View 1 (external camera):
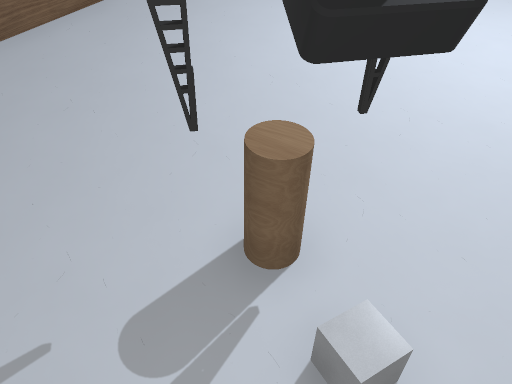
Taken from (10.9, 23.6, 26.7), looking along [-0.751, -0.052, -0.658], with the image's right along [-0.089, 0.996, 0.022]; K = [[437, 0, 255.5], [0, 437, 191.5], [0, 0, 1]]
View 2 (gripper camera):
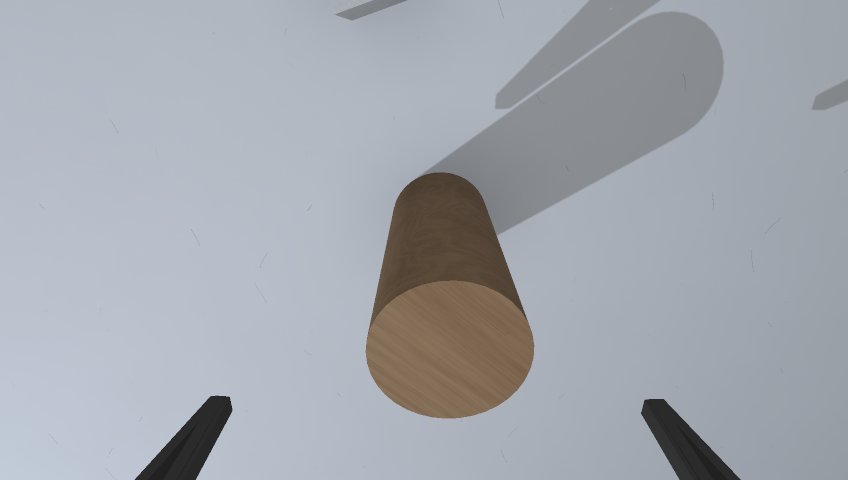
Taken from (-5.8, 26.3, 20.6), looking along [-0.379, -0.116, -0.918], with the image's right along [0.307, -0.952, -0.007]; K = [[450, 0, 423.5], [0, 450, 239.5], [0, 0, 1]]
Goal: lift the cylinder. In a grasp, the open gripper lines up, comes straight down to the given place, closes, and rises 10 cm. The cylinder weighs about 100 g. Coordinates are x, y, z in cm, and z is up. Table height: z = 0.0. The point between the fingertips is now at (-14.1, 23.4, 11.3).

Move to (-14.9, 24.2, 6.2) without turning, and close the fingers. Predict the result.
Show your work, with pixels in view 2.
Open fingertips: (259, 315) and (552, 317)
Their height above the table: 6.2 cm
Way in: clear.
The fingers overlap it by 4.4 cm from their tips.
They meet a corner or a slope.
That's too steep for friction to hold.
Answer: It slips out as the fingers close.
